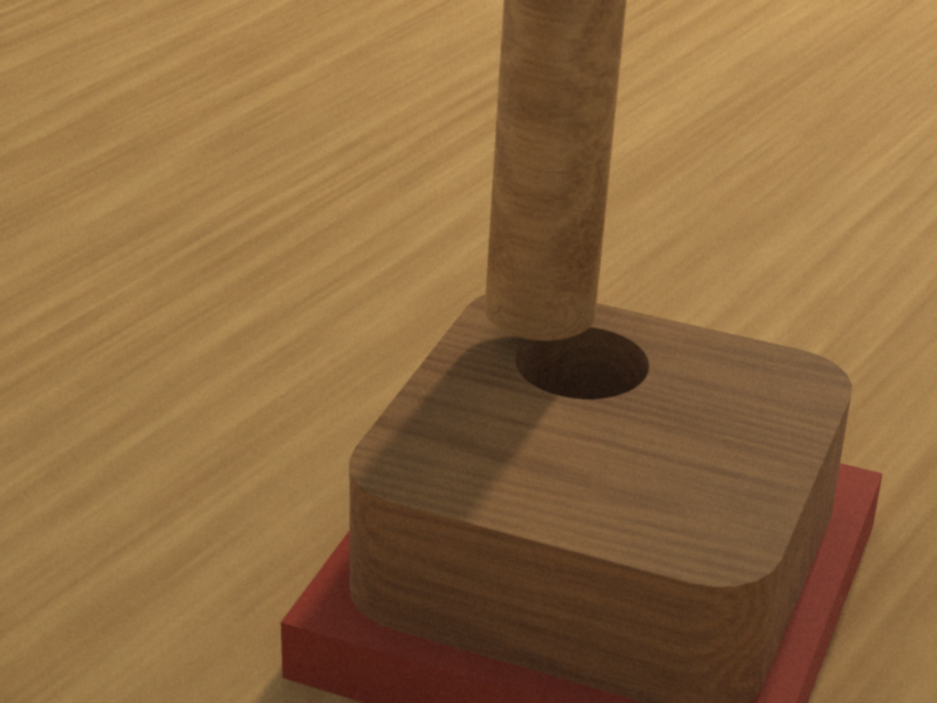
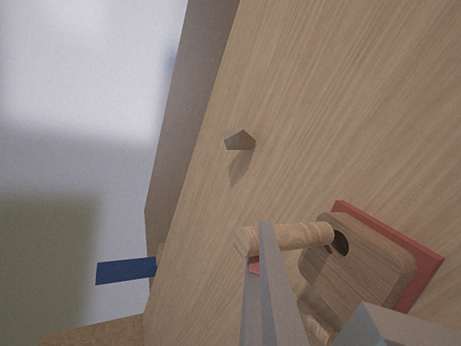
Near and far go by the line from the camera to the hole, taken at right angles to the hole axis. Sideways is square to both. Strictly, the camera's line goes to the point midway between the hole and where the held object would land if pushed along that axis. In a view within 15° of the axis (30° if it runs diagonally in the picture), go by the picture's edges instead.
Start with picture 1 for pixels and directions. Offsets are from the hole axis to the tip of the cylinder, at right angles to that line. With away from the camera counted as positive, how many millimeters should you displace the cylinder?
-6.9 mm
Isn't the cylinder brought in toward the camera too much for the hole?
No
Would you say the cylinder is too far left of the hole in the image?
Yes
